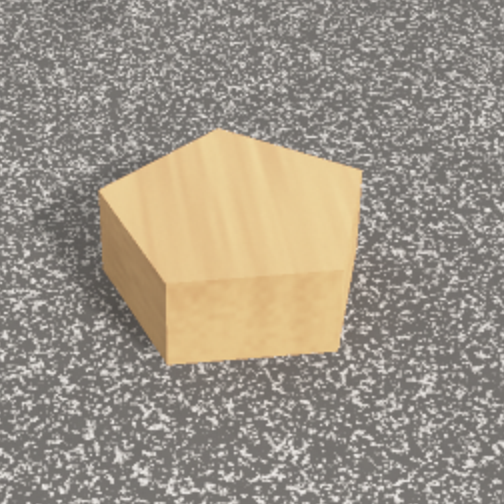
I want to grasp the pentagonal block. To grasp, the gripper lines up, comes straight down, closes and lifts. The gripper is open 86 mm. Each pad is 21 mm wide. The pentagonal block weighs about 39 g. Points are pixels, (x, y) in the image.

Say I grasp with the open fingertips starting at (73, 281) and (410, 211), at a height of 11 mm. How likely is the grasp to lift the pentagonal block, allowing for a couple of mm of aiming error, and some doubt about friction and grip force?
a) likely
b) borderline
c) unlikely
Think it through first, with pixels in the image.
Way in: clear.
The fingers overlap it by 12 mm from their tips.
Width at the pads: 61 mm
Once gripped, the pads press on it head-on.
Weight: about 39 g
Center of mass: (236, 245), 2 mm horizontally from the middle of where it's gripped
The pads can hold that.
Answer: a
